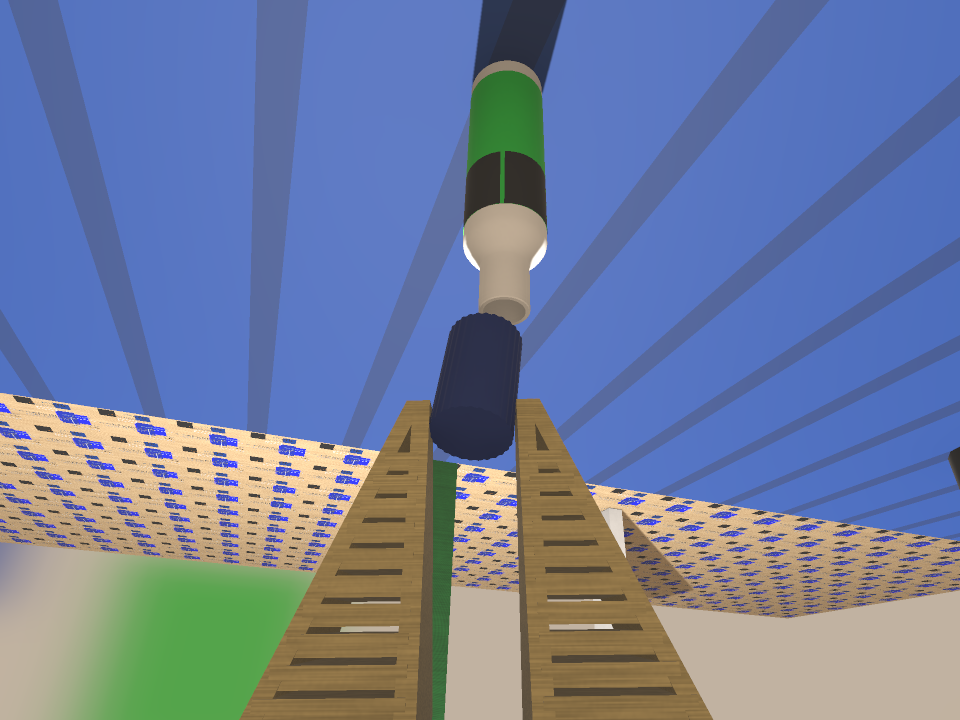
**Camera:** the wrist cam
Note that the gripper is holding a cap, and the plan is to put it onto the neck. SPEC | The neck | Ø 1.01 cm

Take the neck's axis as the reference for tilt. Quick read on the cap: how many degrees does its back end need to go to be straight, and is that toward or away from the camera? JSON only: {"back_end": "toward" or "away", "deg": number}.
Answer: {"back_end": "away", "deg": 14.9}

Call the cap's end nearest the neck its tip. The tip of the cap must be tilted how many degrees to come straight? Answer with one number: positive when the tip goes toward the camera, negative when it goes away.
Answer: +14.9°

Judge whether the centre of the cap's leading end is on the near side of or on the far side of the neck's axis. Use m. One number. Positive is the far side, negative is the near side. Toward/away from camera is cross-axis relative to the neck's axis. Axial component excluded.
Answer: 0.004

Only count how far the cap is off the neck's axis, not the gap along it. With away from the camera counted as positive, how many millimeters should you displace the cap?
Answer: -4 mm

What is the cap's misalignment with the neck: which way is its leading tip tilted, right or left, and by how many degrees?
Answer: Right, 4.7 degrees
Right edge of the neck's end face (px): [530, 312]
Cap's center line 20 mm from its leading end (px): [473, 418]
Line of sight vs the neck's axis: 54.4 degrees
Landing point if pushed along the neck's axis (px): [485, 324]
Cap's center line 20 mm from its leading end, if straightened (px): [482, 434]
